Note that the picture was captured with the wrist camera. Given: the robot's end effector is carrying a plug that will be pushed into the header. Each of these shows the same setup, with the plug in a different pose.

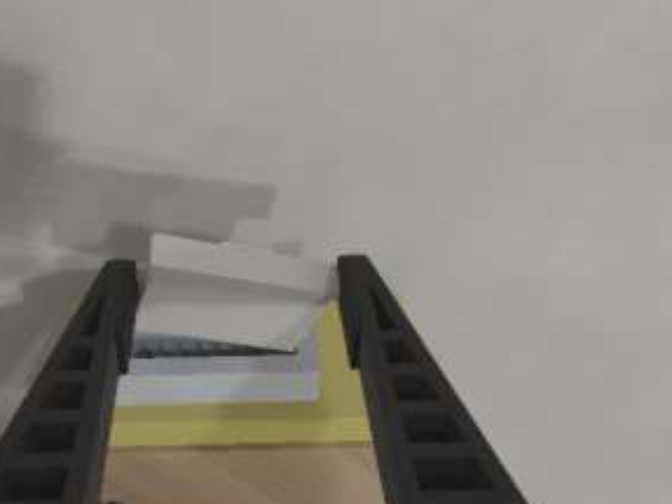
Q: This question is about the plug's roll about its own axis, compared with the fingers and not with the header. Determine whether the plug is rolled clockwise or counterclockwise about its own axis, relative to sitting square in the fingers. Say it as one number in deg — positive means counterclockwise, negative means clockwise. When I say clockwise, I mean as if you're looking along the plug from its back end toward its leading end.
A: -1
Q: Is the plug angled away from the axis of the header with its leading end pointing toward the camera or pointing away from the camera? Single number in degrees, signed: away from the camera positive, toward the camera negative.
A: 10
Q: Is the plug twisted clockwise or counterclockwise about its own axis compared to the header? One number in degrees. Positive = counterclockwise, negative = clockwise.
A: 0
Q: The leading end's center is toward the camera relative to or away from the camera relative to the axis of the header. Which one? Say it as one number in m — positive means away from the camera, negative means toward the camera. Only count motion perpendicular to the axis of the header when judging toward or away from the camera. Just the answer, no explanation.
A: 0.000
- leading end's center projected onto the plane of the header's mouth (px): (213, 343)

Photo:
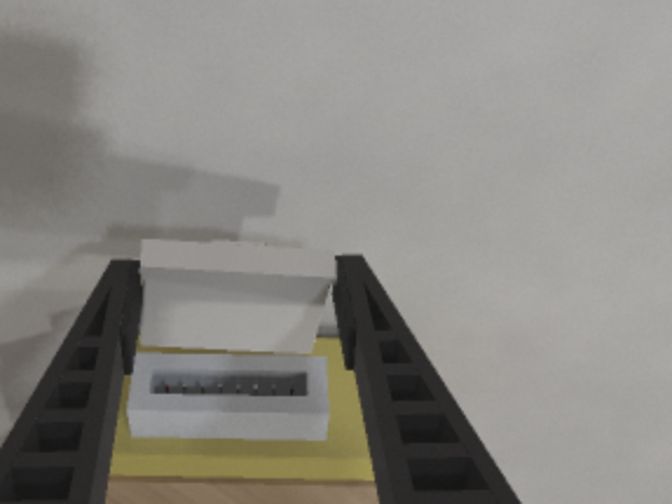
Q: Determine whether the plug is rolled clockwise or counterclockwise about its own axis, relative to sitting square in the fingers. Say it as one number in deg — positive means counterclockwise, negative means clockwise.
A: 0
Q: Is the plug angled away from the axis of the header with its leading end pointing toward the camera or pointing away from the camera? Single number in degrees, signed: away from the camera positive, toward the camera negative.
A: 1
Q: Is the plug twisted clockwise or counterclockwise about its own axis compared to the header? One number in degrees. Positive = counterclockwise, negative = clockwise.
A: 3
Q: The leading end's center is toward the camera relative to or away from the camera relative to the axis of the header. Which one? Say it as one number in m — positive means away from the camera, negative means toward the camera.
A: -0.003
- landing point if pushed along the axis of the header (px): (228, 391)

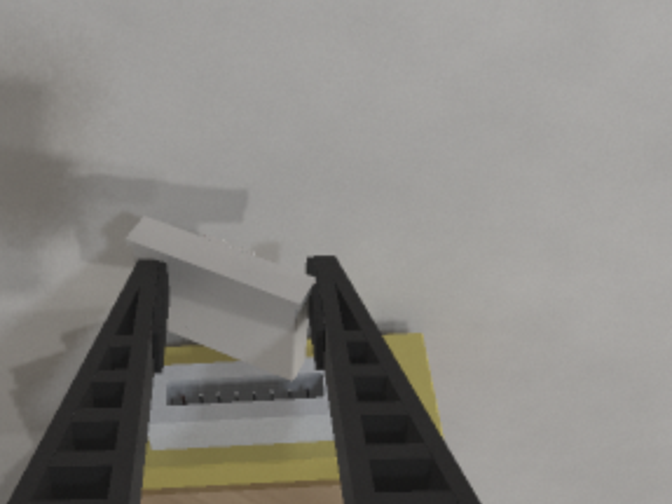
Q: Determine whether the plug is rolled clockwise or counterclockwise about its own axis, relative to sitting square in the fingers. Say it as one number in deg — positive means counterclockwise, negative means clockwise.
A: -28
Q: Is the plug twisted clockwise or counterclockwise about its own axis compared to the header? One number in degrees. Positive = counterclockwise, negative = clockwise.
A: -28
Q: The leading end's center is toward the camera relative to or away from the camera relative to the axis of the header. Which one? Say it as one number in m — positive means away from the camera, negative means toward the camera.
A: -0.002
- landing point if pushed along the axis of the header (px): (229, 396)
